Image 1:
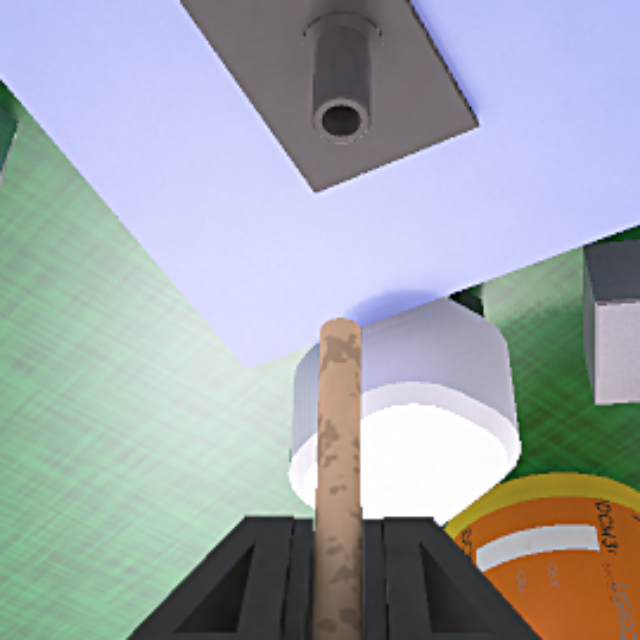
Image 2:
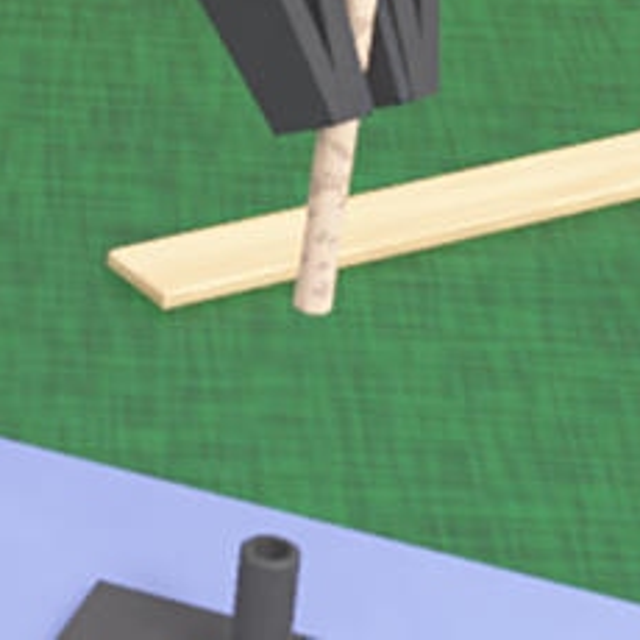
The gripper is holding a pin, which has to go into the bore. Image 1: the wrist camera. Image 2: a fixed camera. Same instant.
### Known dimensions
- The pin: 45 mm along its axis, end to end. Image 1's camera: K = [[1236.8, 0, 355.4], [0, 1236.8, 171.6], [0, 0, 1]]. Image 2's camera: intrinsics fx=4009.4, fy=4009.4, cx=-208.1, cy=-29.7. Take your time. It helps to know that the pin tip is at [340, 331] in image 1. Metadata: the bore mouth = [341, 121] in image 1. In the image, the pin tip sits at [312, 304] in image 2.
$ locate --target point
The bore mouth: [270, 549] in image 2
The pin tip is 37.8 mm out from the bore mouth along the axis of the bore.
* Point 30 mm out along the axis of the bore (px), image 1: [339, 269]
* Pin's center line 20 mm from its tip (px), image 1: [339, 477]
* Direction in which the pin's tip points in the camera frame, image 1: [0.00, -0.65, 0.76]
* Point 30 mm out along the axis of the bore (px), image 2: [291, 350]
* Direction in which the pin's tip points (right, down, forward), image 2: [-0.07, 0.90, 0.43]
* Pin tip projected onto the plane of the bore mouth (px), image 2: [284, 556]
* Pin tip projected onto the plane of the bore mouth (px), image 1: [343, 135]
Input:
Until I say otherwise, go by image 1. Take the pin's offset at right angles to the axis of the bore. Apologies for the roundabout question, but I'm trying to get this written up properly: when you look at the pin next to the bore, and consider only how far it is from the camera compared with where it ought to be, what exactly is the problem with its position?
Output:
It's too far from the camera
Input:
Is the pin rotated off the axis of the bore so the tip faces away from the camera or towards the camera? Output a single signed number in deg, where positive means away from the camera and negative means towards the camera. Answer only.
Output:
-2
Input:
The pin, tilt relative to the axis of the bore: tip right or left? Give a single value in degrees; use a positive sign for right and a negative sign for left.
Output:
0
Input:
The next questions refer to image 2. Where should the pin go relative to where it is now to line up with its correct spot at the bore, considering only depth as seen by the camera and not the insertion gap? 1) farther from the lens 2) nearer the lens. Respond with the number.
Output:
1
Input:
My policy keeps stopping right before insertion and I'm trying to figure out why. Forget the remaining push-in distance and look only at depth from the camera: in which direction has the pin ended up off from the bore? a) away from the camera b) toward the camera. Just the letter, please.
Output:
b
